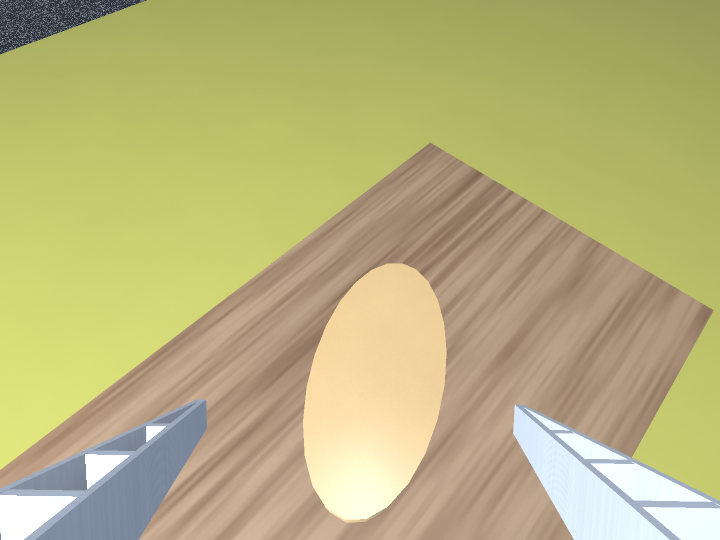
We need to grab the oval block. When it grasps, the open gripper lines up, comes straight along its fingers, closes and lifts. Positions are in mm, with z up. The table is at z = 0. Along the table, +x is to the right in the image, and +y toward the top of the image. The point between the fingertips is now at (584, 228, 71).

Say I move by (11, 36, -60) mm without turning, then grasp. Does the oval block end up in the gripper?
Yes.

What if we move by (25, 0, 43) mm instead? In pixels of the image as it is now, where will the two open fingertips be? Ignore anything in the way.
(251, 369) and (662, 376)

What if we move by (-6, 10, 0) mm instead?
(194, 384) and (489, 389)
